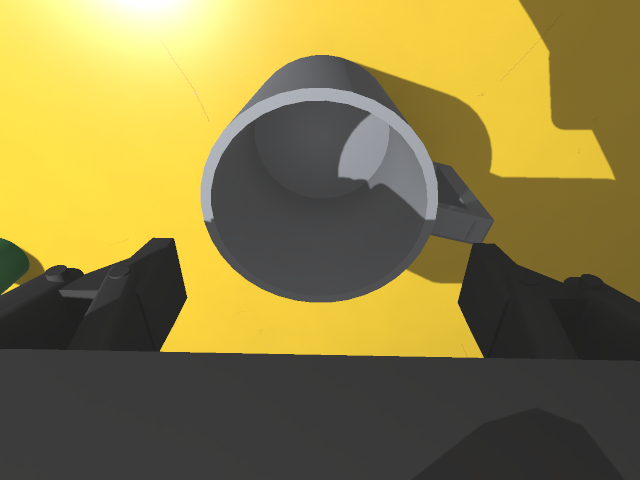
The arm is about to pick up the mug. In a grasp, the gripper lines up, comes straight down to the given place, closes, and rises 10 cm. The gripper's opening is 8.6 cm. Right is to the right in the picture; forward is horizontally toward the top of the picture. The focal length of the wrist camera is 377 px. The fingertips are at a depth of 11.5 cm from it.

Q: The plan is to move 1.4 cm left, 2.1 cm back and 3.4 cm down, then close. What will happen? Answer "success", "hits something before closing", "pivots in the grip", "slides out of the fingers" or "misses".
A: hits something before closing

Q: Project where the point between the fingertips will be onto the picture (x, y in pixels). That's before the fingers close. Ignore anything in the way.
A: (289, 265)

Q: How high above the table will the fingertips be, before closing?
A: 8.0 cm
